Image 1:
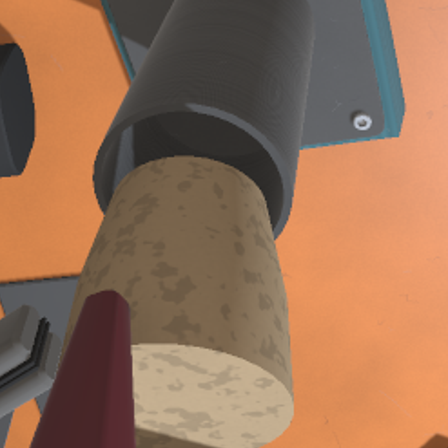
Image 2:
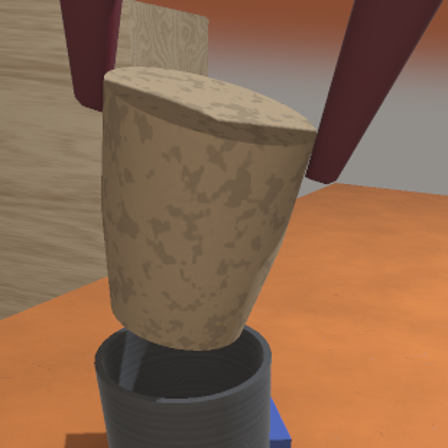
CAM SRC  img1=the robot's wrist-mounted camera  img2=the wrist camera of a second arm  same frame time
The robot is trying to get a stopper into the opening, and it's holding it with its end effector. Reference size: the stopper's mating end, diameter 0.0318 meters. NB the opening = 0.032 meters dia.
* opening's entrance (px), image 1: (191, 191)
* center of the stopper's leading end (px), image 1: (189, 211)
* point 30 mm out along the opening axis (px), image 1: (155, 308)
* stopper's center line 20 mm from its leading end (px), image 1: (180, 310)
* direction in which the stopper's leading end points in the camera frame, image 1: [0.05, -0.86, 0.51]
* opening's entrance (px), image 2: (183, 354)
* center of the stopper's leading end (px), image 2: (178, 313)
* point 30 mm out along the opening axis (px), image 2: (171, 195)
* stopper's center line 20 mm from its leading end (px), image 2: (195, 210)
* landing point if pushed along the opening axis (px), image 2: (181, 349)
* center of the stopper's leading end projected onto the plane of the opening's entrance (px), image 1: (197, 184)

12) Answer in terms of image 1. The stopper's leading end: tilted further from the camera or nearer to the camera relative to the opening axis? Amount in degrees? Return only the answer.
10° nearer

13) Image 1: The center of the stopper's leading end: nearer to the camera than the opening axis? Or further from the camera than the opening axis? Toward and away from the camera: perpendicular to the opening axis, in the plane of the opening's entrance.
nearer

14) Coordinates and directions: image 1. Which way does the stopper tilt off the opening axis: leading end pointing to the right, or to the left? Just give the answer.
left

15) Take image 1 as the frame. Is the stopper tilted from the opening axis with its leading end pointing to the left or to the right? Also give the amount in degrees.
9° left

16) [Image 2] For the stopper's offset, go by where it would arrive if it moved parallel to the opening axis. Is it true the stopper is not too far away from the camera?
No

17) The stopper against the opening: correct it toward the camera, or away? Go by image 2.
toward the camera

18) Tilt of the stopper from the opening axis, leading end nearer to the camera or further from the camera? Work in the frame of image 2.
further
